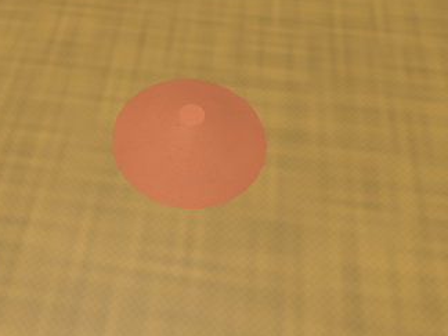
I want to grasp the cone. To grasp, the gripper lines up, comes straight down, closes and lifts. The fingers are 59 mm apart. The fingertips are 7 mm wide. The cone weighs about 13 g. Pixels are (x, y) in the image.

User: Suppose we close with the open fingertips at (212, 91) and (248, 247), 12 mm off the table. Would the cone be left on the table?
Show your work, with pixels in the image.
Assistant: Way in: clear.
The fingers overlap it by 2 mm from their tips.
They meet a corner or a slope.
That's too steep for friction to hold.
Answer: Yes
